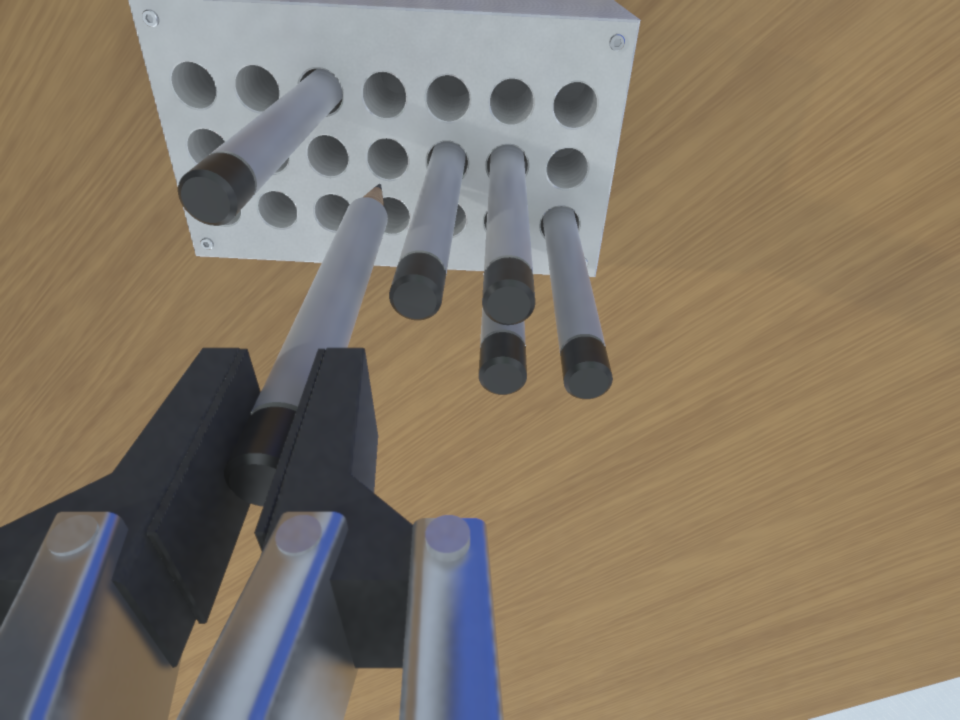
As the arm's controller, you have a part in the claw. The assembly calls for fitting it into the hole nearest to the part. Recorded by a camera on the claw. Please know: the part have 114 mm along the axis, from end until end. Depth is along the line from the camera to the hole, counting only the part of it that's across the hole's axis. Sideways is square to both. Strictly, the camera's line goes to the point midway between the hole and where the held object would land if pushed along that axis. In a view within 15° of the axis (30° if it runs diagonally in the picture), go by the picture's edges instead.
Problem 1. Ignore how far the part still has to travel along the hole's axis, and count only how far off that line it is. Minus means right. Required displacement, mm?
1.2 mm
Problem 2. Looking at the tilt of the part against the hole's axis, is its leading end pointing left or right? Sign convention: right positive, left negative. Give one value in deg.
-1
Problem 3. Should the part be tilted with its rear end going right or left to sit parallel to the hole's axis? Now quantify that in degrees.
Left, 1°
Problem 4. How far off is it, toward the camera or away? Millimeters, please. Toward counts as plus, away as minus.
-2.0 mm
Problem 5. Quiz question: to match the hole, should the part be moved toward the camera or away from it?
Toward it
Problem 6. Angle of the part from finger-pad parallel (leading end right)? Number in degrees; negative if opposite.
0
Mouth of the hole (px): (387, 159)
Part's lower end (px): (379, 185)
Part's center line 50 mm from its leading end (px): (347, 266)
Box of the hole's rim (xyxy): [367, 138, 407, 179]
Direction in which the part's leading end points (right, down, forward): [0.01, -0.59, 0.81]
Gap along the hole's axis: 15.7 mm
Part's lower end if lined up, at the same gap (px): (378, 177)
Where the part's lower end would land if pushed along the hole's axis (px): (388, 167)
